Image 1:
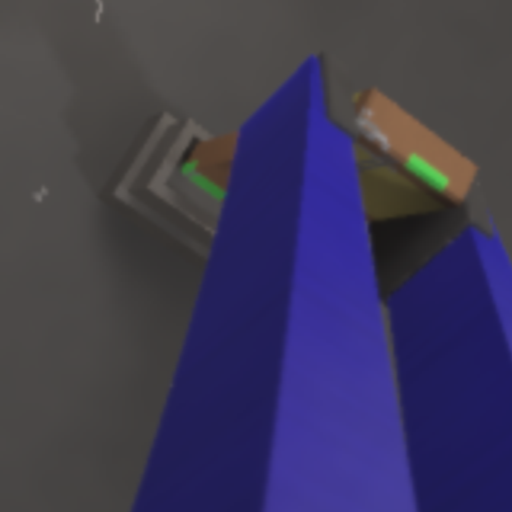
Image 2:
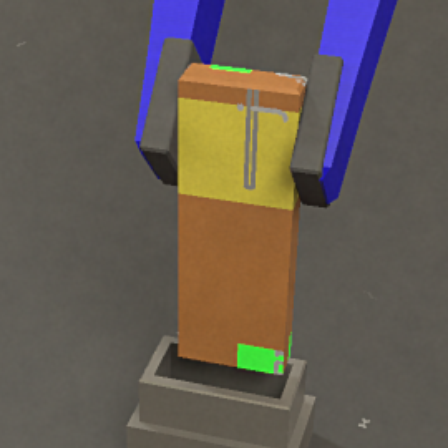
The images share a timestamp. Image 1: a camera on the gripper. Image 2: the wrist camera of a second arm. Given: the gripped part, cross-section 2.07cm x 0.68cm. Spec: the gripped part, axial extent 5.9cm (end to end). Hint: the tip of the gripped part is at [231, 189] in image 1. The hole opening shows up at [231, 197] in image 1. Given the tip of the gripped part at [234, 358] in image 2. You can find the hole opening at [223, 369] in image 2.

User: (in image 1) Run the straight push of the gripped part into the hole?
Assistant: Yes. It's lined up and straight, so slide it straight in.
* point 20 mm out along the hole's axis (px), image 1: [283, 187]
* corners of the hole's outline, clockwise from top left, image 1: [194, 134], [296, 208], [269, 257], [164, 184]
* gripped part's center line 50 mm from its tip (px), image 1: [384, 156]
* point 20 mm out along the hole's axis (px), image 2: [226, 284]
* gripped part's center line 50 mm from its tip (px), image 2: [241, 124]
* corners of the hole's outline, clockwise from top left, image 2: [170, 342], [293, 364], [280, 399], [153, 375]
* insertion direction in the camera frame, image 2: [0.01, 0.83, 0.56]
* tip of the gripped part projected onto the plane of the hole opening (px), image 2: [233, 371]
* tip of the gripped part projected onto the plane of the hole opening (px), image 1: [223, 191]
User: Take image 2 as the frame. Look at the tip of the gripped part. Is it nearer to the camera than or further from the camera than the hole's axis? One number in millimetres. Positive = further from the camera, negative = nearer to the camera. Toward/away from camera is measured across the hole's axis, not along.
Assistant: -0.6
